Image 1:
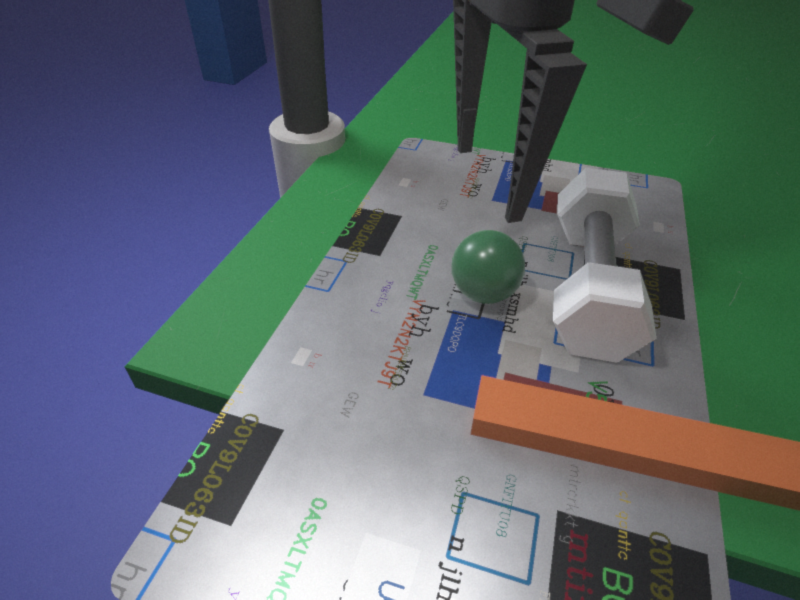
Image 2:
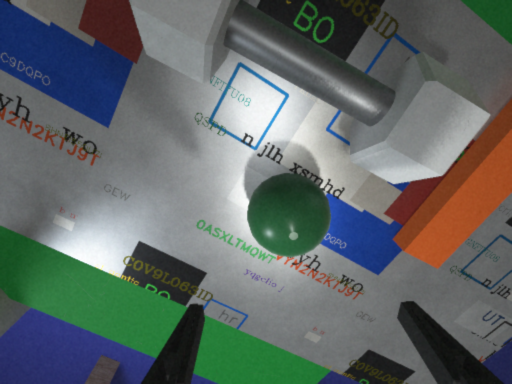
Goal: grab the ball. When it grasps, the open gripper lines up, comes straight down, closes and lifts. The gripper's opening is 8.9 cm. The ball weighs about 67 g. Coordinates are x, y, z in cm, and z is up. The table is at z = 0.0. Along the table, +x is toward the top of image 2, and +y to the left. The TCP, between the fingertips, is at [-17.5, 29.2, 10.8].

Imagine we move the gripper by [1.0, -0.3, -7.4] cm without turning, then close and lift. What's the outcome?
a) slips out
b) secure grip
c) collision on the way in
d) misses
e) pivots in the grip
b

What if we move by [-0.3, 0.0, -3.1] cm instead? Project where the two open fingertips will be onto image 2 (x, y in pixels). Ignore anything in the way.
[215, 272] and [370, 270]

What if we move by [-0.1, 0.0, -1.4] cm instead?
[209, 291] and [383, 288]

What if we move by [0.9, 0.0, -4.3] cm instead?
[216, 243] and [365, 241]

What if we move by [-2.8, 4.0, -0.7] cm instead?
[135, 341] and [304, 340]

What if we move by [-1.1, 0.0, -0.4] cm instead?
[207, 322] and [389, 320]

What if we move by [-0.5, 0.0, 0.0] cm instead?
[205, 320] and [395, 318]

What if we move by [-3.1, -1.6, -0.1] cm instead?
[240, 357] and [417, 355]

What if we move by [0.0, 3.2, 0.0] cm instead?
[135, 311] and [329, 309]
